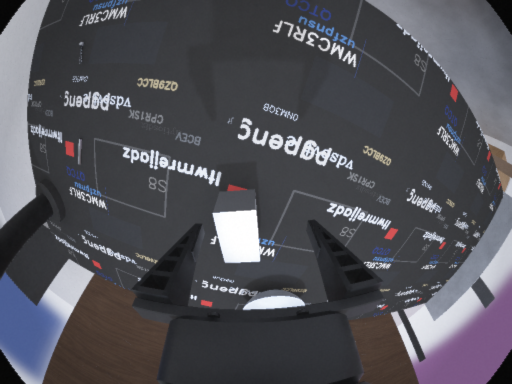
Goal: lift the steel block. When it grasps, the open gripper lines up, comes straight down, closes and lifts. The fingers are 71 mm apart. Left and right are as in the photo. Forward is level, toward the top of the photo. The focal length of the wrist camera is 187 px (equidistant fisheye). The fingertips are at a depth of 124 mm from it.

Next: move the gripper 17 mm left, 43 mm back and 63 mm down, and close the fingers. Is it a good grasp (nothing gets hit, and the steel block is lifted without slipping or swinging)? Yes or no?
Yes

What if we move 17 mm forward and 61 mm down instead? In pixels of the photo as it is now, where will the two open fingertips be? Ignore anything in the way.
(215, 172) and (292, 170)

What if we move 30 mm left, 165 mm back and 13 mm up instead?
(204, 330) and (260, 332)

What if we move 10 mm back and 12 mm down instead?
(209, 229) and (301, 226)

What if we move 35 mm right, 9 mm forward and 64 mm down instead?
(253, 178) and (325, 176)

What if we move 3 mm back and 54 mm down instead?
(216, 195) and (292, 193)

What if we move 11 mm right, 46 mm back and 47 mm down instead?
(230, 234) and (299, 232)
